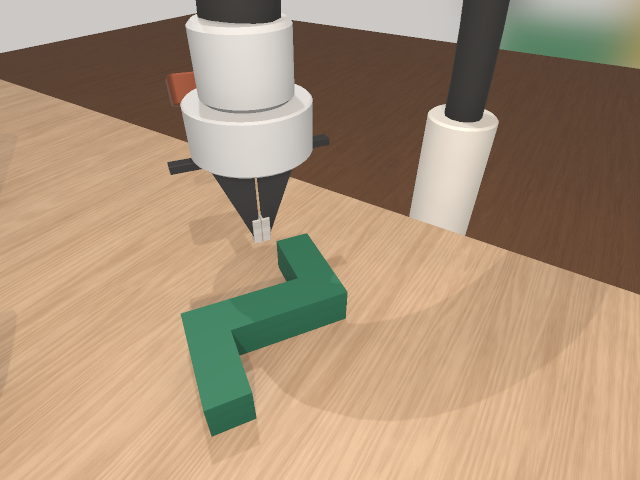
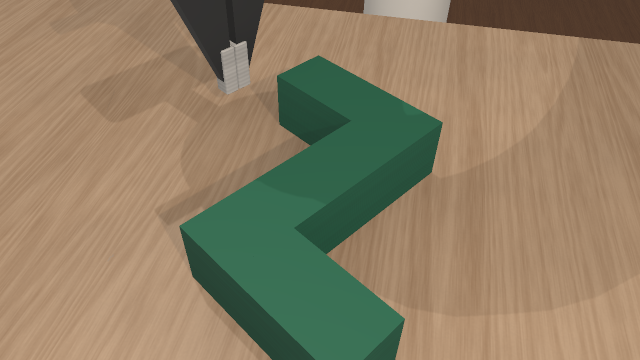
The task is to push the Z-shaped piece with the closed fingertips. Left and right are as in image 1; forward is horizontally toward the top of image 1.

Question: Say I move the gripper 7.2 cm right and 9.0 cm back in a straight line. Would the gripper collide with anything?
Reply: Yes
